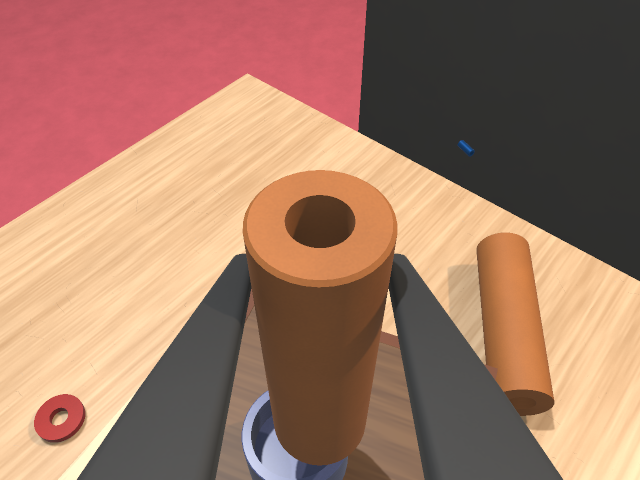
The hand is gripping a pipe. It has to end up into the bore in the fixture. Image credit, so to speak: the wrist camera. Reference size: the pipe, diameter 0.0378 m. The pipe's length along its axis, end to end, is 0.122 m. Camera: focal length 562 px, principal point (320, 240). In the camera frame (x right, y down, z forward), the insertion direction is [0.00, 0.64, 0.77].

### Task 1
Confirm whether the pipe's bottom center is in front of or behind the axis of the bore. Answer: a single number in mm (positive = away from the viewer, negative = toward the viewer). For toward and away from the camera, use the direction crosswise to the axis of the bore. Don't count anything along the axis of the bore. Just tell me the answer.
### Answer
-2.5

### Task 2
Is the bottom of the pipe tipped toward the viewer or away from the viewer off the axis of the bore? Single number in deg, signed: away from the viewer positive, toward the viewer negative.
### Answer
0

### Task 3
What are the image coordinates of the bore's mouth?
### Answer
(295, 432)

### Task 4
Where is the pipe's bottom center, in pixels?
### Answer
(319, 418)

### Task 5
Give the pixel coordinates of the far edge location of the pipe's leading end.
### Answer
(317, 375)

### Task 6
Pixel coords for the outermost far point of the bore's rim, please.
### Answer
(294, 390)

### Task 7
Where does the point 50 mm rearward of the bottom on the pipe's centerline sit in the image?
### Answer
(319, 360)

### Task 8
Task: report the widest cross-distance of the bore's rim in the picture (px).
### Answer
90 px

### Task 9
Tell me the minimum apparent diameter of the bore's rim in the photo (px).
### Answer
87 px

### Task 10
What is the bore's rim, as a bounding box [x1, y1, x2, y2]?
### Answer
[251, 390, 340, 478]

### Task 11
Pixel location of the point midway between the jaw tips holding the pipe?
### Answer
(319, 260)

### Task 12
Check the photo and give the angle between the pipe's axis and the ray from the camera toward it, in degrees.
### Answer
22°

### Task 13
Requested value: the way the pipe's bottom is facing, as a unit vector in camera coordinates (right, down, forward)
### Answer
[0.00, 0.64, 0.77]

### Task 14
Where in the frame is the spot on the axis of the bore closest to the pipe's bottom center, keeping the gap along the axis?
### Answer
(294, 413)

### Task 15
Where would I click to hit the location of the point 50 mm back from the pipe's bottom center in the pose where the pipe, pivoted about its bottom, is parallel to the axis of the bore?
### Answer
(319, 360)

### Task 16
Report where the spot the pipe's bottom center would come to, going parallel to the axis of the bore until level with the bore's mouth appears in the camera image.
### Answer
(319, 436)
